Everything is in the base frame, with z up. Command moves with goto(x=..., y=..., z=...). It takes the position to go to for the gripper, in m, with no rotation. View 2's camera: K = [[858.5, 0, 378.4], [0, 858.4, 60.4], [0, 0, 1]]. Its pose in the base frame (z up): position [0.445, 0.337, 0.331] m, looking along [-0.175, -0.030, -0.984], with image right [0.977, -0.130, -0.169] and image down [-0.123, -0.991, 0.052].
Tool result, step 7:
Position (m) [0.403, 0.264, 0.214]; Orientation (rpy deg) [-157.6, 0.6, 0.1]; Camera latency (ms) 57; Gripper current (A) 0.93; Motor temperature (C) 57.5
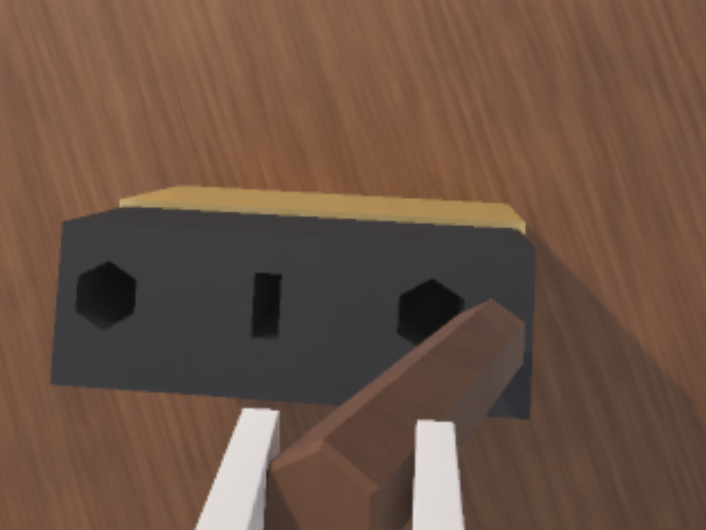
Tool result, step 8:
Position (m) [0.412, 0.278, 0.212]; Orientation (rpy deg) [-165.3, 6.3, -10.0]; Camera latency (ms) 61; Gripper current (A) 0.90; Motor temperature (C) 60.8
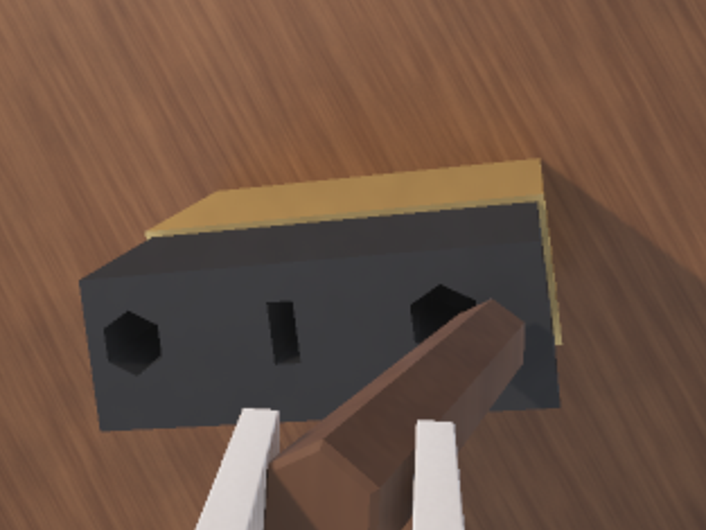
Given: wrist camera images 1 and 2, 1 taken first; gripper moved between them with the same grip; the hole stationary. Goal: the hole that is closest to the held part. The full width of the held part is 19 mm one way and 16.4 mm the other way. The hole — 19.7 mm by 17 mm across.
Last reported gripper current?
0.90 A

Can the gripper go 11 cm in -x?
goto(x=0.302, y=0.278, z=0.212)

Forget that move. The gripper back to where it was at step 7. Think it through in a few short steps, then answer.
Now at [0.412, 0.278, 0.212]
Move by [-0.009, -0.014, 0.002]
x: 0.412 - 0.009 = 0.403
y: 0.278 - 0.014 = 0.264
z: 0.212 + 0.002 = 0.214
Final answer: goto(x=0.403, y=0.264, z=0.214)
